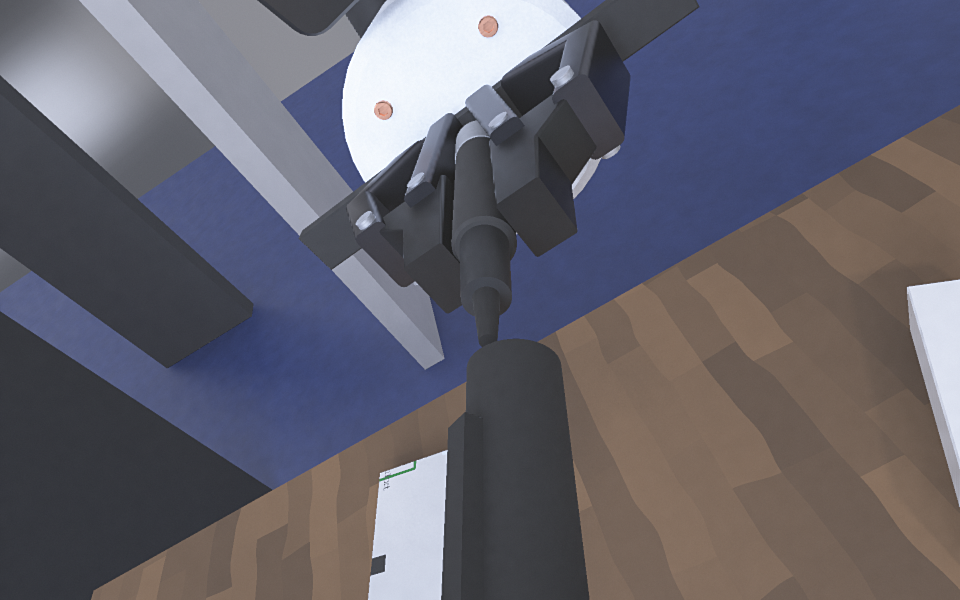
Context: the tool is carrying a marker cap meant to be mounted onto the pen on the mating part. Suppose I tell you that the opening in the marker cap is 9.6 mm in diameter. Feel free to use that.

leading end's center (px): (513,367)
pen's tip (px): (488,341)
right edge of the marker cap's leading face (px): (561,366)
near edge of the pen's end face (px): (487,334)
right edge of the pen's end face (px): (497,340)
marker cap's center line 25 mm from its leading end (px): (523,553)
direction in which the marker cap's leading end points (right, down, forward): [0.01, -0.71, 0.70]
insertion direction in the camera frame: [-0.01, -0.57, 0.82]
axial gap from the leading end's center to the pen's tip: 4 mm
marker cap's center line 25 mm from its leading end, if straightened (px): (528,531)
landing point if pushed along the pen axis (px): (511,347)

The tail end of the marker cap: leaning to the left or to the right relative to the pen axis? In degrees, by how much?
left, 1°

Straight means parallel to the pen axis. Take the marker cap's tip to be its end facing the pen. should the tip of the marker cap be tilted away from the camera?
yes

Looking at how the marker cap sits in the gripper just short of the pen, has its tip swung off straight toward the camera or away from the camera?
Its tip has swung 10° toward the camera.

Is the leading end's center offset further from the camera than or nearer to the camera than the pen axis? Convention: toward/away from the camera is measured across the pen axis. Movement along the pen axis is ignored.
further

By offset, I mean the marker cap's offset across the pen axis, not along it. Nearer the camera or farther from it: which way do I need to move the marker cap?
Nearer the camera.

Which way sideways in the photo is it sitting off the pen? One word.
right
